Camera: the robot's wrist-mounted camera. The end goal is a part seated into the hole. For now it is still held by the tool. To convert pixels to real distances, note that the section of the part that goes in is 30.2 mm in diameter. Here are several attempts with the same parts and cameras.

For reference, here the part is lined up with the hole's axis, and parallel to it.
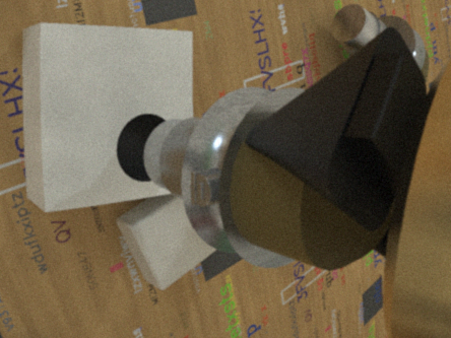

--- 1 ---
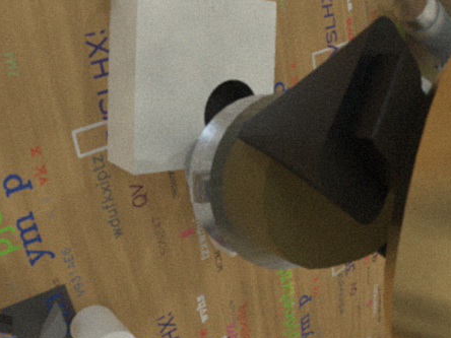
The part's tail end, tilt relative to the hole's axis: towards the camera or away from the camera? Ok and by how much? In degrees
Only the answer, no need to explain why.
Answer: towards, 15.9°
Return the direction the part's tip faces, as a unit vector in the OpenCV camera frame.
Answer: [-0.35, 0.09, 0.93]

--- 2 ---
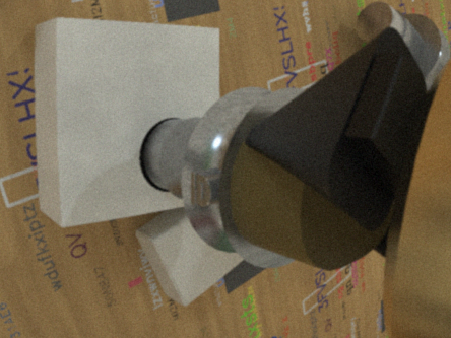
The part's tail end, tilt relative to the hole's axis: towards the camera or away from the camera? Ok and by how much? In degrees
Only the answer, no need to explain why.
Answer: 0.0°
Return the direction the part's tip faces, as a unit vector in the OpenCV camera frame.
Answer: [-0.60, 0.00, 0.80]
